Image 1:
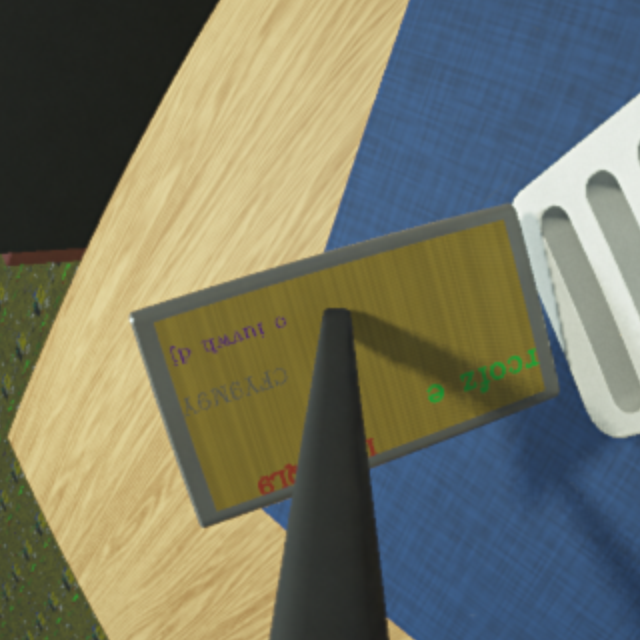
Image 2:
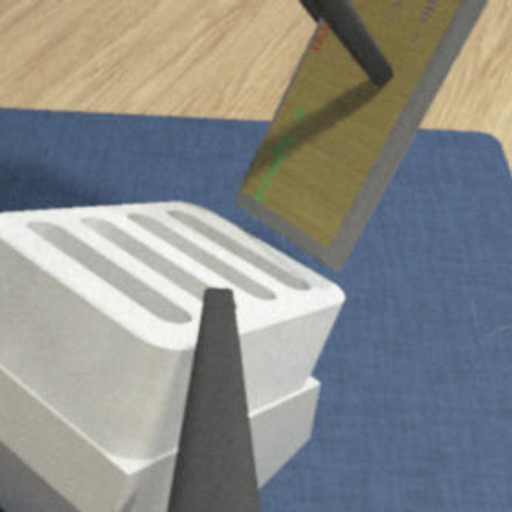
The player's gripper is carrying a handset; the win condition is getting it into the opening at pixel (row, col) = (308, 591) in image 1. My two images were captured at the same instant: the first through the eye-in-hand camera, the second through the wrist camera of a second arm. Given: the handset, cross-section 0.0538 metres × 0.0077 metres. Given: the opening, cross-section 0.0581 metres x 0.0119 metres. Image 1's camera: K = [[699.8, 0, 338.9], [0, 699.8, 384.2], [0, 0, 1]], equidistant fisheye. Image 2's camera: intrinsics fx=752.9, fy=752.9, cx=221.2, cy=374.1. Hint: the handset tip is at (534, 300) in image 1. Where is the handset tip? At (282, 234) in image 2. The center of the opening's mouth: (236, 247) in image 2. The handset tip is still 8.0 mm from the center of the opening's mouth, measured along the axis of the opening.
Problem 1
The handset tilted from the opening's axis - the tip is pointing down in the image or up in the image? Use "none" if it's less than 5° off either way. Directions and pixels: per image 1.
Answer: none
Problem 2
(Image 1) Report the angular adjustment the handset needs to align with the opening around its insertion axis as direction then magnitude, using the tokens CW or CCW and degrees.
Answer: CCW 17.3
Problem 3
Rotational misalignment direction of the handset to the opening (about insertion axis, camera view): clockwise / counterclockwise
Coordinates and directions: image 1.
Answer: clockwise
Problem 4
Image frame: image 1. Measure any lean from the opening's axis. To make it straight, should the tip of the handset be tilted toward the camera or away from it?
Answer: The tip should be tilted 10.7° away from the camera.
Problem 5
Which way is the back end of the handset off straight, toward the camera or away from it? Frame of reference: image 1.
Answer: Away from the camera, by 10.7°.
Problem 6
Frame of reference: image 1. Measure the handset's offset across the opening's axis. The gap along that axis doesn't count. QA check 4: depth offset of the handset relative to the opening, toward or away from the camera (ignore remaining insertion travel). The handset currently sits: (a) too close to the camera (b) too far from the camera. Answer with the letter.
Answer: b
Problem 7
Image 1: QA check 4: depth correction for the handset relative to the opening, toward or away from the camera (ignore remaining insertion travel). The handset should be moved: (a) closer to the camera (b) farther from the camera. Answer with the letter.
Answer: a
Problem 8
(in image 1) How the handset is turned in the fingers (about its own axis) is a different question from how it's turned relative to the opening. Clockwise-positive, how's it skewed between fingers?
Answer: -29.1°
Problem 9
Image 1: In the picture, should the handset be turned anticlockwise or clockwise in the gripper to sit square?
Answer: clockwise
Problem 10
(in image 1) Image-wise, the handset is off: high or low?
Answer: High
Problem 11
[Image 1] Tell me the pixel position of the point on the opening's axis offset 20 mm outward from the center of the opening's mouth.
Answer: (537, 328)
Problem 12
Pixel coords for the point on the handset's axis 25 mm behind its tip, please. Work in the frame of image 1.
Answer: (452, 327)
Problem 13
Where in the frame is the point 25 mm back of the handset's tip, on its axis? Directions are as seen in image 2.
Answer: (319, 163)
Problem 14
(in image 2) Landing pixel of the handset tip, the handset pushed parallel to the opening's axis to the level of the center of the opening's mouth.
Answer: (274, 256)
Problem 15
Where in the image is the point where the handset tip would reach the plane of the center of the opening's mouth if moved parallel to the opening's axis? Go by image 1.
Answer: (554, 294)
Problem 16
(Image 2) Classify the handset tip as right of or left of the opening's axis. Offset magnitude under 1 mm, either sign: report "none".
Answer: Right
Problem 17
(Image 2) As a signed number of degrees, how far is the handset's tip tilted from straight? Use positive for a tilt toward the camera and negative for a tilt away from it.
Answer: +8.7°
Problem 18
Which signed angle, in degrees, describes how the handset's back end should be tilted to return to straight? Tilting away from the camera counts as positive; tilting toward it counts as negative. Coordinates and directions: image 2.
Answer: -8.7°
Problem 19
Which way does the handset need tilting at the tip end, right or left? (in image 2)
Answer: Right
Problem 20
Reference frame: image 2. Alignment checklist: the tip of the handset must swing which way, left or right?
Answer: right
